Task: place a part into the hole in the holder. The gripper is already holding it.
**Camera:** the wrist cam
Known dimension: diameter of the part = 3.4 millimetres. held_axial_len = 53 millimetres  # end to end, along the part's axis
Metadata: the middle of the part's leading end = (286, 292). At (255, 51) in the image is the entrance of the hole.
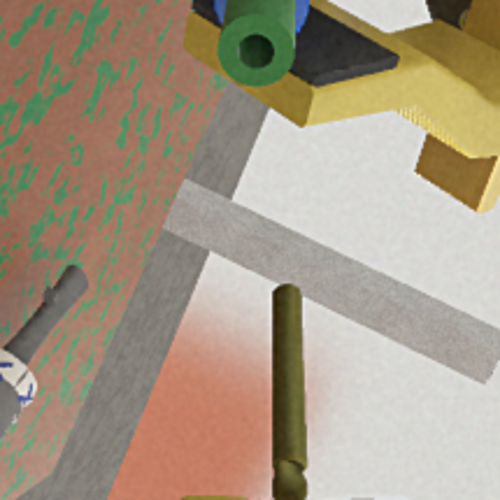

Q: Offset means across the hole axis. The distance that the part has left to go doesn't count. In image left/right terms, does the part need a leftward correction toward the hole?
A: Yes
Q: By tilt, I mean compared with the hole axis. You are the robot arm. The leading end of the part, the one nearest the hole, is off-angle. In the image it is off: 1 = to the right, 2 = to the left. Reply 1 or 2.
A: 2
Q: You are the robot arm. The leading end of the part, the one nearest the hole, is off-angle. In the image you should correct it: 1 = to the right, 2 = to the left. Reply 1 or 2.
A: 1
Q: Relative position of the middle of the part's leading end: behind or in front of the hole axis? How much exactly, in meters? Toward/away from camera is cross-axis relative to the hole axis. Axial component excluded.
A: 0.0251 m behind
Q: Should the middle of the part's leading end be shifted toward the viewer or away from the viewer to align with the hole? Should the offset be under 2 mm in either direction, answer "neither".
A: Toward
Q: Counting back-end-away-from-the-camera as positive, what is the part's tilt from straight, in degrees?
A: 6 degrees
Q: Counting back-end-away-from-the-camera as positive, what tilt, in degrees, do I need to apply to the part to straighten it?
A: -6 degrees
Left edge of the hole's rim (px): (237, 50)
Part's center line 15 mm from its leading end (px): (288, 396)
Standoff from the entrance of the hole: 0.0084 m
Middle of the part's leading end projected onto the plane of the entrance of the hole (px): (288, 250)
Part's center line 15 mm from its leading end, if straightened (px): (283, 385)
